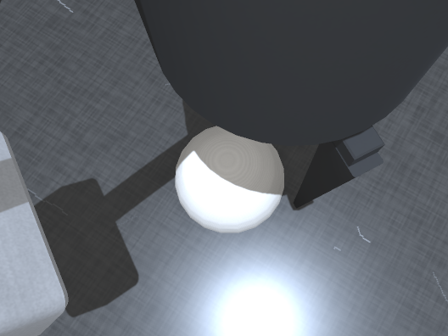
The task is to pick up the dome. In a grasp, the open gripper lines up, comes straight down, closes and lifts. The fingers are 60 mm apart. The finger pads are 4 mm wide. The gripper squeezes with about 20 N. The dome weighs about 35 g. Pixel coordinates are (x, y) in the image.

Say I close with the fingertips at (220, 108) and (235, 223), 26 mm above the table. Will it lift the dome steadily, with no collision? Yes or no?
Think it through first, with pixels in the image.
Way in: clear.
The fingers overlap it by 4 mm from their tips.
They meet a corner or a slope.
That's too steep for friction to hold.
Answer: No
